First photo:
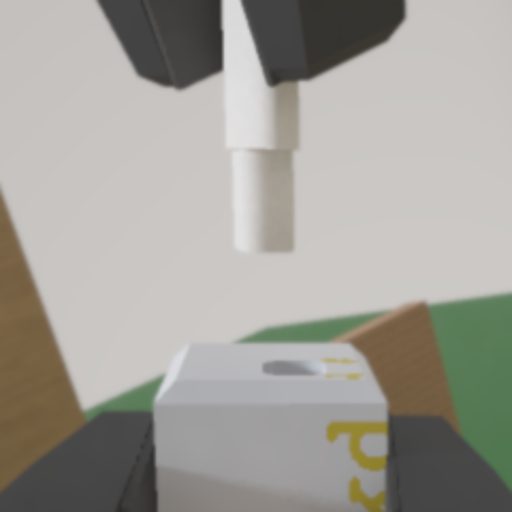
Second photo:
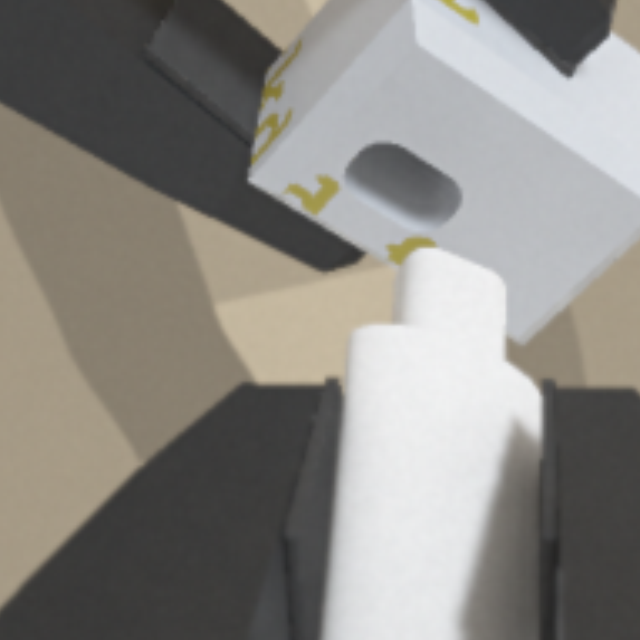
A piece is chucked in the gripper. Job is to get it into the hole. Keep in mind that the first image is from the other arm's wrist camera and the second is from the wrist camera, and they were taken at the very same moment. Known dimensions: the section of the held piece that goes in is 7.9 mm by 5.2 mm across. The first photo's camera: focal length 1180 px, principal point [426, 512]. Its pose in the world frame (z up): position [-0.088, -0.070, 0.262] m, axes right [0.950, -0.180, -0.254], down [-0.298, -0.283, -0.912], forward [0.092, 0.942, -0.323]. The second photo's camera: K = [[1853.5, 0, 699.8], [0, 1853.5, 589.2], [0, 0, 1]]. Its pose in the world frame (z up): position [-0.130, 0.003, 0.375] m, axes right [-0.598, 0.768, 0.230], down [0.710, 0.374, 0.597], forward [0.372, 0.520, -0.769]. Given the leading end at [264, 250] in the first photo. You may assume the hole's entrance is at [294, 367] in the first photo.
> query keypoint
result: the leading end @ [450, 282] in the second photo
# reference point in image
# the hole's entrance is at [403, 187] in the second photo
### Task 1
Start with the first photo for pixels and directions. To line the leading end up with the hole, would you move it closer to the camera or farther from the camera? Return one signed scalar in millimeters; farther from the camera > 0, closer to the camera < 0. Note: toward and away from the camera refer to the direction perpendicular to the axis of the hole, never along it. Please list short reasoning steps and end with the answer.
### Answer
The first photo: leading end at [264, 250], hole at [294, 367]
The second photo: leading end at [450, 282], hole at [403, 187]
Let g be the gap along the axis, d the offset away from the first photo's camera, and s the offset to the right in the first photo
s ≈ -2.7 mm
In the first photo it looks 11.6 mm out along the axis: 0.99 g + 0.17 d = 11.6
In the second photo it looks 3.9 mm across the axis (right is positive): 0.84 d - 0.54 s = 3.9
Solving: g = 11.2 mm, d = 2.9 mm
So: -2.9
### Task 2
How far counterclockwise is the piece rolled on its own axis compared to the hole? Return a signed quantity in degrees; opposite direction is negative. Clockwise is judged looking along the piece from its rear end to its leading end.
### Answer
+11
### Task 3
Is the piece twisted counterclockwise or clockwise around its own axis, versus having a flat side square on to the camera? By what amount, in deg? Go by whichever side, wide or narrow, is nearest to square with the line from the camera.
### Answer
10° counterclockwise
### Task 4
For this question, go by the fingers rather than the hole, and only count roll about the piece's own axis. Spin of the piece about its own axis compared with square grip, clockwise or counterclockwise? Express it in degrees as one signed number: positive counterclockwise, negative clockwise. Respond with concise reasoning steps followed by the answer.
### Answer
Across its leading end, its midline runs from [238, 250] to [290, 250]
Square in the fingers, that would run from [243, 251] to [284, 249]
So it's rolled about 28° clockwise
So: -28
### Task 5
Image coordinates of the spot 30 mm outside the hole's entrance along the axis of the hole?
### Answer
[290, 45]
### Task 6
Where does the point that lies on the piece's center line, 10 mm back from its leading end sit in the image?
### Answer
[262, 144]
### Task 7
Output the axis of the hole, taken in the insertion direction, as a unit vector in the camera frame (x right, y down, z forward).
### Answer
[-0.02, 0.96, 0.28]
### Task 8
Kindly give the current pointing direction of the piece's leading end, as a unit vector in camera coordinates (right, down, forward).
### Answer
[-0.02, 0.96, 0.28]
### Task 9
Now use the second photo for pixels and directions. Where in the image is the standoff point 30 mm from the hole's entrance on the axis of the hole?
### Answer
[382, 471]
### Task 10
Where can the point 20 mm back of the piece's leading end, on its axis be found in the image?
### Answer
[441, 482]
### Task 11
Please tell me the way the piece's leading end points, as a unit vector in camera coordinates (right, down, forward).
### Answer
[-0.05, -0.77, 0.63]
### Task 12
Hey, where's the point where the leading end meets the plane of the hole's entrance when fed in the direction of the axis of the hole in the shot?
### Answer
[455, 185]
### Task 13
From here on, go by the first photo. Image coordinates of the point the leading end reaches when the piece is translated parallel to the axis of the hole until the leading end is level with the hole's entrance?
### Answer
[266, 362]
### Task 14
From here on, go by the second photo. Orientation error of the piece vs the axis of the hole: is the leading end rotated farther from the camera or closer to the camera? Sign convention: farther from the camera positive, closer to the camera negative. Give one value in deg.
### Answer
0
